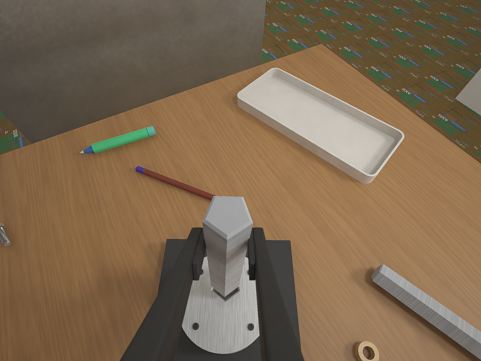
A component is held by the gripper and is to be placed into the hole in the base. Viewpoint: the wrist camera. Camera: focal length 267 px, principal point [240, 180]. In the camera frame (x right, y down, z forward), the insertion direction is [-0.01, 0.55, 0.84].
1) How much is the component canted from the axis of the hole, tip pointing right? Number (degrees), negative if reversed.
-3
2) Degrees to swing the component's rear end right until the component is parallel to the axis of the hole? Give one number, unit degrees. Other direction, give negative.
-3
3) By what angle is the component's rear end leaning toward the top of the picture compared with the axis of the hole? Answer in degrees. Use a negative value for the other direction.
+1
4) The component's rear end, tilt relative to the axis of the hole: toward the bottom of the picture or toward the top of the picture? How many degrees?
Up, 1°
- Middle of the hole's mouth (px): [225, 285]
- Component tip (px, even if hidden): [225, 281]
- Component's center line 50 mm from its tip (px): [225, 260]
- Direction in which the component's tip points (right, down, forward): [-0.06, 0.56, 0.83]
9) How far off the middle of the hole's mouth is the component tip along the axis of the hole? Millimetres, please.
Can't tell exactly from nearly end-on: about 8 to 31 mm. A look from the side would help.
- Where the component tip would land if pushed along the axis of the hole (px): [225, 285]
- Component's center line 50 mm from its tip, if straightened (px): [221, 261]
